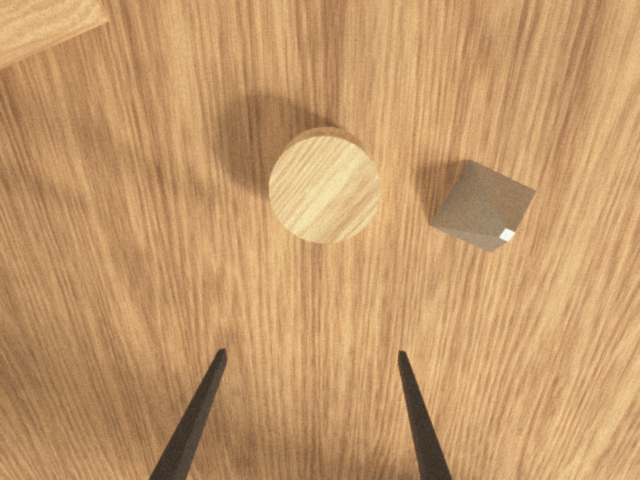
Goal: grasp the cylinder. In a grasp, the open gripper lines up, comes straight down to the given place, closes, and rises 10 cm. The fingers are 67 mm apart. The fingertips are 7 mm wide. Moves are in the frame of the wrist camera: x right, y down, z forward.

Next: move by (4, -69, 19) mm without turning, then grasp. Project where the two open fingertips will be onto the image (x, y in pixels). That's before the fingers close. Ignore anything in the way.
(247, 187) and (398, 185)

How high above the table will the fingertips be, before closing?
18 mm

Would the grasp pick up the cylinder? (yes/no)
yes

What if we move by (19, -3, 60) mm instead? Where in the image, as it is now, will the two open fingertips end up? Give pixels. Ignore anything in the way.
(287, 315) and (409, 316)

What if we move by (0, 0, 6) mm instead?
(230, 349) and (394, 350)

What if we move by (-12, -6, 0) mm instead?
(197, 338) and (368, 340)

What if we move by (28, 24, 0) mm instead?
(298, 415) and (470, 418)

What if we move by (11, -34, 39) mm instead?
(269, 261) and (404, 261)

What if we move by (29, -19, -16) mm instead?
(298, 315) and (494, 316)

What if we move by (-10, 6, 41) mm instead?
(226, 340) and (359, 341)

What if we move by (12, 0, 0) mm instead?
(256, 354) and (428, 355)
